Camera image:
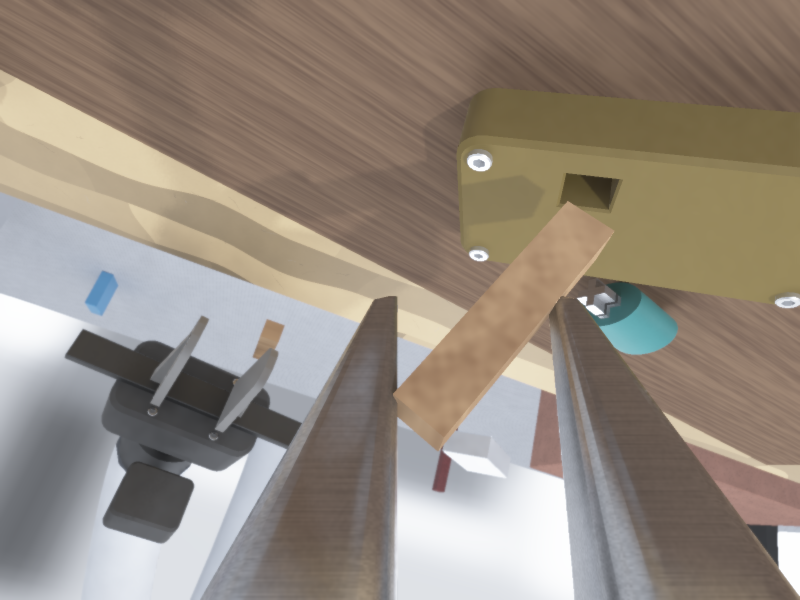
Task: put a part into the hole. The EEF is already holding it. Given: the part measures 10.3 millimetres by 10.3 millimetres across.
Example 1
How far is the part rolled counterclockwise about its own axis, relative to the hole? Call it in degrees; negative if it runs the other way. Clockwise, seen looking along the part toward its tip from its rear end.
-8

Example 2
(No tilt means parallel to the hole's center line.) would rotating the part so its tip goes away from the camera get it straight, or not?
no

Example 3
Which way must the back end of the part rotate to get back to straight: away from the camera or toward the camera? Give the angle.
Away from the camera, 9°

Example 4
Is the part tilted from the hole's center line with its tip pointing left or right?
Right

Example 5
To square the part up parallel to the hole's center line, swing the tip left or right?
Left

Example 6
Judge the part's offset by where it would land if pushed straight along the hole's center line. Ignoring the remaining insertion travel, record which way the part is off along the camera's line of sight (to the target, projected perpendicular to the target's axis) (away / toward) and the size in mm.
Toward, 7 mm

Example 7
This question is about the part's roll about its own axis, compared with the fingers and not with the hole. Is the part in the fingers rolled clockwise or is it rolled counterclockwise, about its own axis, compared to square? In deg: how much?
Clockwise, 2°

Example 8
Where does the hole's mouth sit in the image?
(587, 193)

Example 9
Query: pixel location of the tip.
(582, 231)

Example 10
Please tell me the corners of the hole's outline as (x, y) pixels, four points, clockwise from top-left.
(566, 174), (619, 181), (608, 211), (559, 205)

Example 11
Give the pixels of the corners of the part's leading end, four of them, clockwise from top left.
(567, 201), (614, 230), (595, 260), (552, 231)

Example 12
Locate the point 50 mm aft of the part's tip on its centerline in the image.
(418, 421)

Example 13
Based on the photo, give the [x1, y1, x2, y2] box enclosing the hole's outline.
[559, 174, 619, 211]

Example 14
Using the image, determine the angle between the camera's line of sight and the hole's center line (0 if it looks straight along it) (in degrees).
52°

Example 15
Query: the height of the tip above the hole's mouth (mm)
14 mm

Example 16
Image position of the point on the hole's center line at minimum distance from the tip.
(580, 249)

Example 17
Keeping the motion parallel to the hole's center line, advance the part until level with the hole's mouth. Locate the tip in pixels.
(589, 174)
